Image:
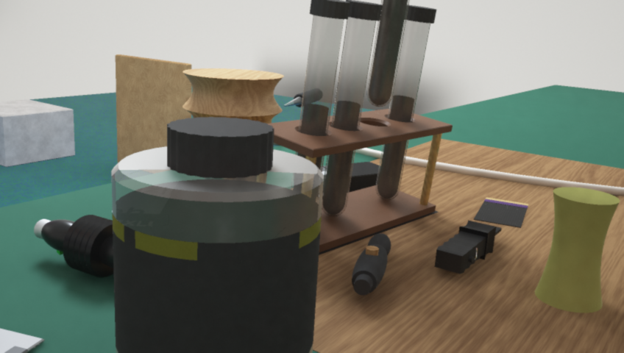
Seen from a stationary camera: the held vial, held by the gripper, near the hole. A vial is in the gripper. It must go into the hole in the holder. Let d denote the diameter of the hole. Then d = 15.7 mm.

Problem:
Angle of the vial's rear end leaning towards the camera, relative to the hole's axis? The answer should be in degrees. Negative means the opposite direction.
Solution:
-0.1
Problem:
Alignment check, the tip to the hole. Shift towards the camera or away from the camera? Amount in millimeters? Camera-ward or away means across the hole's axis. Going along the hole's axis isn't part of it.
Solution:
Can't tell exactly from this view: probably between 8.0 mm towards and 3.0 mm away. A closer look or another angle would help.
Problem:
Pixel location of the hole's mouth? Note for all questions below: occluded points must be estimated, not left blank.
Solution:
[374, 121]
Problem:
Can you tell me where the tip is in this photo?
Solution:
[377, 106]
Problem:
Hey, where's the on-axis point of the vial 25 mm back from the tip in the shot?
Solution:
[385, 60]
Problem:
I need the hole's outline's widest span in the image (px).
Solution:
29
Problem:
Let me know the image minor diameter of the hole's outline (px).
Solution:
6
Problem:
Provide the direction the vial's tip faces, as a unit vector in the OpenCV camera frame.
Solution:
[-0.13, 0.94, 0.32]
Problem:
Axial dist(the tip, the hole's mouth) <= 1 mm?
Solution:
No
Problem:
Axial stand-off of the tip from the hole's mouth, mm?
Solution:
9.0 mm
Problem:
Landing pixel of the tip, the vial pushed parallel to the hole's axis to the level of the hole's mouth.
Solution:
[374, 122]
